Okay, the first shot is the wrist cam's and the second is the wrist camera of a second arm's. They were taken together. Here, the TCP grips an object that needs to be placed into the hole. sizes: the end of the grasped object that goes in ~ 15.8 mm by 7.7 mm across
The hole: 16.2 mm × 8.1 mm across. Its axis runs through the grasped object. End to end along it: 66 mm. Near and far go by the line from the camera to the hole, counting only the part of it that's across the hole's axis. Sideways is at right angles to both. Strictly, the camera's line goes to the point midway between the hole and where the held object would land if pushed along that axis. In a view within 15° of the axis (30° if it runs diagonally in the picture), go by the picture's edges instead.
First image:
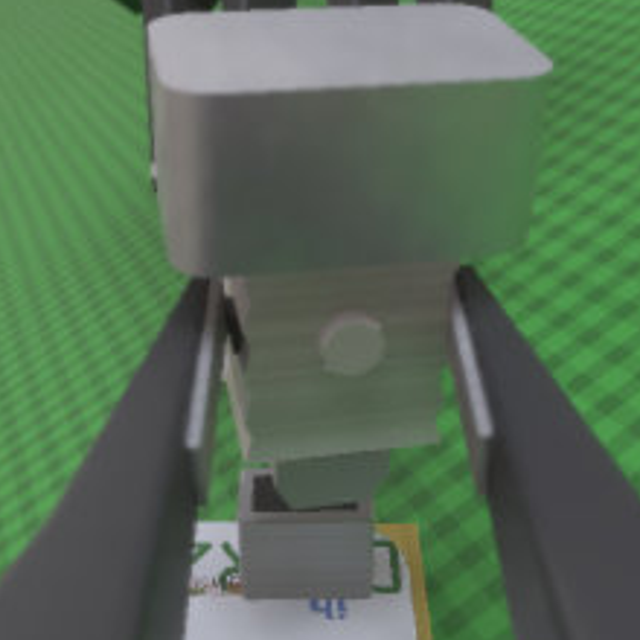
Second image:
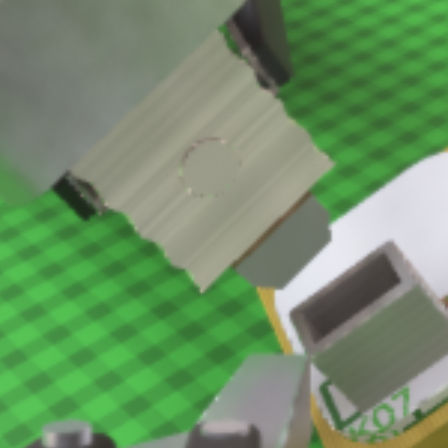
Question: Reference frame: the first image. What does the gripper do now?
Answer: Swing the object's rear end 2° left, pivoting on its tip. Turn it 11° clockwise, as seen from its rear end. Shift the object 3 mm left and 7 mm away from the camera. Then slide it straight in.
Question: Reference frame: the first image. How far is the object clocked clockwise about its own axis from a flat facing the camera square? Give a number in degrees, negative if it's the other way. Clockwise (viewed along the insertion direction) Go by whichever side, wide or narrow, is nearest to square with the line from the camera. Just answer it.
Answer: -13
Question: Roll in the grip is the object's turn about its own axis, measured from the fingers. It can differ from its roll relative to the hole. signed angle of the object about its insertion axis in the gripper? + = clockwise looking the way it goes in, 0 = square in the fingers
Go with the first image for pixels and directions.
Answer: -11°
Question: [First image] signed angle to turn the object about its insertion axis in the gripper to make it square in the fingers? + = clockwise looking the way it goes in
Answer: +11°
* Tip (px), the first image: (325, 493)
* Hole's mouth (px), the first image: (305, 492)
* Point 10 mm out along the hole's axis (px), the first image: (304, 440)
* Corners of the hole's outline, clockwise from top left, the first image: (253, 475), (357, 473), (360, 510), (251, 512)
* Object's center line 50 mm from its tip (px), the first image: (337, 173)
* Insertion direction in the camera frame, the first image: [0.02, 0.87, 0.50]
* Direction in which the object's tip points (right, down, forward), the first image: [-0.01, 0.87, 0.49]
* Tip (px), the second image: (299, 258)
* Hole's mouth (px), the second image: (350, 297)
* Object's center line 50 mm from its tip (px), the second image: (81, 36)
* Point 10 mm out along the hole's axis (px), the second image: (315, 258)
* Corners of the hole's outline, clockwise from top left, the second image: (299, 311), (384, 251), (402, 281), (314, 344)
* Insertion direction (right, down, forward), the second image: [0.48, 0.60, 0.64]
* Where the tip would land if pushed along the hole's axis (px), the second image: (320, 281)
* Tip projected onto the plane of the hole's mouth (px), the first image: (325, 525)
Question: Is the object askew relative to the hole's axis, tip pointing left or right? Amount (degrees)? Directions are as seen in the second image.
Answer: Right, 2°
